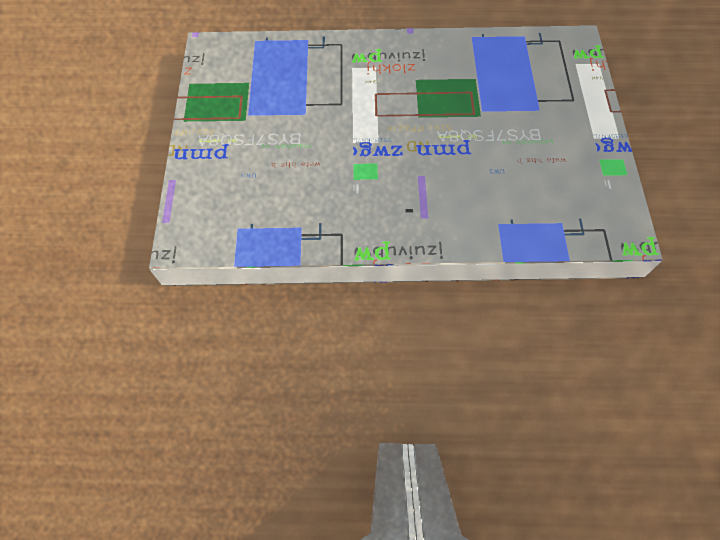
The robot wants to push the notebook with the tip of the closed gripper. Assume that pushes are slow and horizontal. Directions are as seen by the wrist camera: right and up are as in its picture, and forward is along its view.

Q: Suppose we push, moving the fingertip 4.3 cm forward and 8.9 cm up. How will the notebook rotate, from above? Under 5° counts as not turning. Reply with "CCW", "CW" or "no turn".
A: no turn

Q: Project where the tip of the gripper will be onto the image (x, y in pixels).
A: [395, 141]

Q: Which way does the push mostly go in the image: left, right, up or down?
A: up

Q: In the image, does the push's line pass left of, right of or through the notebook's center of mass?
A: Through it

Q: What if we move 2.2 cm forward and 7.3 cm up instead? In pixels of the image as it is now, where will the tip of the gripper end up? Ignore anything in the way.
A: [400, 178]

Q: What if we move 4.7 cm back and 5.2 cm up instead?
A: [431, 239]

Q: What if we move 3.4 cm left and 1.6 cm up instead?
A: [270, 394]

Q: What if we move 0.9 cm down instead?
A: [406, 499]
